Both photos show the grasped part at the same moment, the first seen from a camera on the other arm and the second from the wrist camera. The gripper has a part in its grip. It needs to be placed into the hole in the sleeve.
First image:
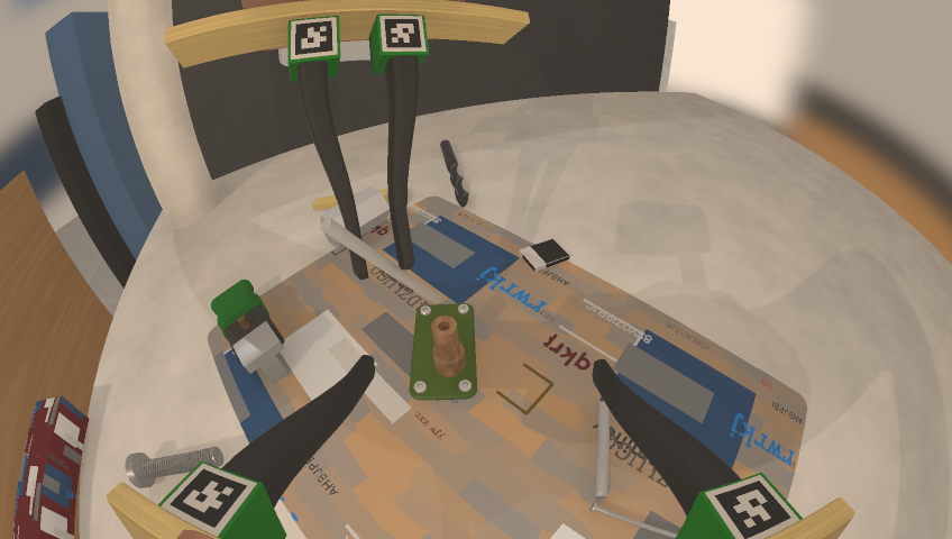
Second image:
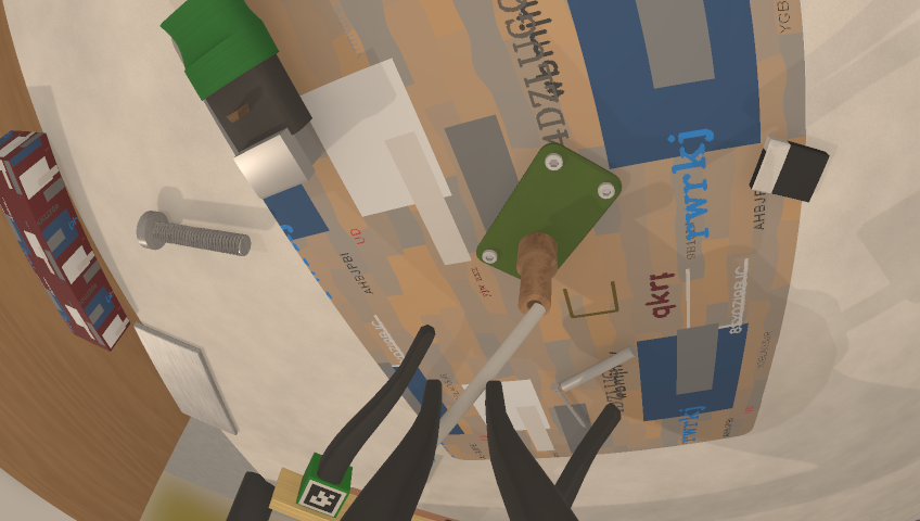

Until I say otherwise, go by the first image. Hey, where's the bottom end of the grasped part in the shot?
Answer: x=436, y=298
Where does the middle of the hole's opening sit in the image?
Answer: x=443, y=325
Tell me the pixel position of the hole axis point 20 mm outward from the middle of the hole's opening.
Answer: x=438, y=292
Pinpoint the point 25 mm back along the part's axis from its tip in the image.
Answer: x=403, y=277
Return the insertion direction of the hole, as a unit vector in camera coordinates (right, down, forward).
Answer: [0.02, 0.74, 0.67]
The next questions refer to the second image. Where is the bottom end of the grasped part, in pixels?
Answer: x=539, y=308
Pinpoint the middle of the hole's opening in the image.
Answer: x=534, y=306
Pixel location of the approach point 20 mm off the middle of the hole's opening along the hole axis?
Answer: x=530, y=355
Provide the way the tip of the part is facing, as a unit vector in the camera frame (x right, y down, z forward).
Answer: [0.62, -0.64, 0.46]
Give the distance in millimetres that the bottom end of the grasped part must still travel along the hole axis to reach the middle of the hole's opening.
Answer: 8 mm
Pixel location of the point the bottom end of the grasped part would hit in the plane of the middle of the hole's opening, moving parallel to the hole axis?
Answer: x=540, y=289
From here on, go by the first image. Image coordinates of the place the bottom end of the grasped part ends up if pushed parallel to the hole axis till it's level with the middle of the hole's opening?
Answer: x=439, y=311
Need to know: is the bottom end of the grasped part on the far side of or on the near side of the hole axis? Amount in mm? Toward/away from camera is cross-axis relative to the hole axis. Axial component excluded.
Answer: 8 mm to the far side
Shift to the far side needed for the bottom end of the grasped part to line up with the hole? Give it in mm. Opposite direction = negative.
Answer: -8
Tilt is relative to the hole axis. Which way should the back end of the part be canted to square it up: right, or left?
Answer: It should be canted right.
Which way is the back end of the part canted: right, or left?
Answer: It's canted left.
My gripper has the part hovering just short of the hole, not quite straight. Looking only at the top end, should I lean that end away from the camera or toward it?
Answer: Away from the camera.
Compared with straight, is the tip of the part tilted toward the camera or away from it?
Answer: The tip is tilted 19.0° away from the camera.
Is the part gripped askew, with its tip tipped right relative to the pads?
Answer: Yes
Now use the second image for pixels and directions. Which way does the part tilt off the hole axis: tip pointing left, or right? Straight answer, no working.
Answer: Right
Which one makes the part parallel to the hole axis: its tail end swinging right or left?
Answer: Right
